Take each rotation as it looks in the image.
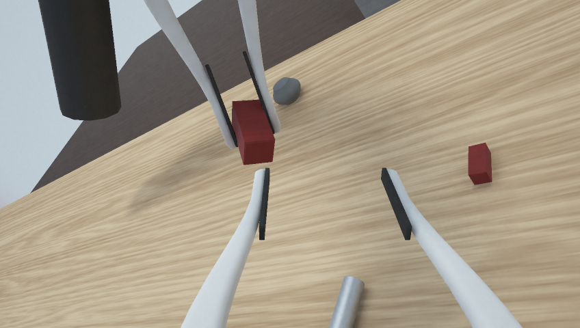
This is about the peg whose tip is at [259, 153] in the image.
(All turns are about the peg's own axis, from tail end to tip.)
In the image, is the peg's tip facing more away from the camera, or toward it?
Toward

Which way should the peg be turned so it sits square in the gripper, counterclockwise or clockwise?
Counterclockwise
